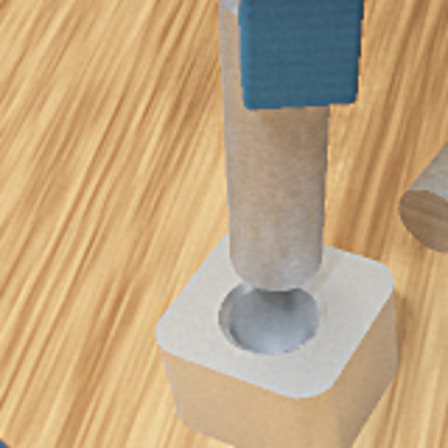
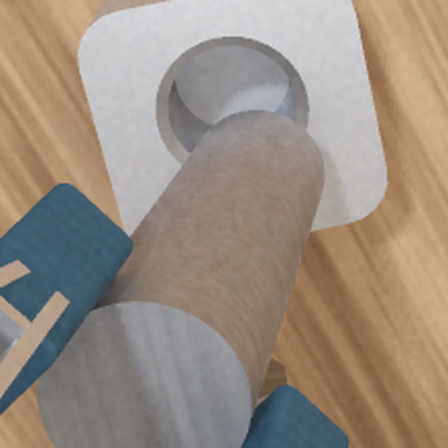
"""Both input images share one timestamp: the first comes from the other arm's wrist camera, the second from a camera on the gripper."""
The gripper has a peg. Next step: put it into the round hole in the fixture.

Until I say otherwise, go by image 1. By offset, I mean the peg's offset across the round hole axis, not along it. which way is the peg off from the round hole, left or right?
right
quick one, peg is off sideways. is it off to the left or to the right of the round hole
to the right
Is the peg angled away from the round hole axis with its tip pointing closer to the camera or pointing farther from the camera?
Farther
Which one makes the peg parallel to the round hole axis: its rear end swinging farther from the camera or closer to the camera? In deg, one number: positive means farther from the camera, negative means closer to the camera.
8
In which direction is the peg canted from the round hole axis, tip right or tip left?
Left
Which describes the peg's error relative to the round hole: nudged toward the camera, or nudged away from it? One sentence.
It's nudged away from the camera.
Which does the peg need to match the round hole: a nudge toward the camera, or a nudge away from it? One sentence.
It needs a nudge toward the camera.
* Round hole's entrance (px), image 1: (272, 312)
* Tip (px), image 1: (276, 253)
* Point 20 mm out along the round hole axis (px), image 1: (262, 253)
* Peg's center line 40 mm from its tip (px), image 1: (276, 136)
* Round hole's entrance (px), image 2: (233, 111)
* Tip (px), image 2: (259, 173)
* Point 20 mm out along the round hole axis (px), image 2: (233, 143)
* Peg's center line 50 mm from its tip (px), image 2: (201, 287)
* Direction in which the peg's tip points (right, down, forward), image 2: [0.00, -0.28, 0.96]
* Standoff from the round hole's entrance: 10.9 mm
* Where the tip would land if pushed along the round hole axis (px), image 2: (257, 154)
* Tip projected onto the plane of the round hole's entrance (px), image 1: (281, 285)
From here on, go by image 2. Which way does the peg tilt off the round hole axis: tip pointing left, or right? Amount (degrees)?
Right, 9°
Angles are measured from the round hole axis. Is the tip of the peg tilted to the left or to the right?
The tip is tilted to the right.
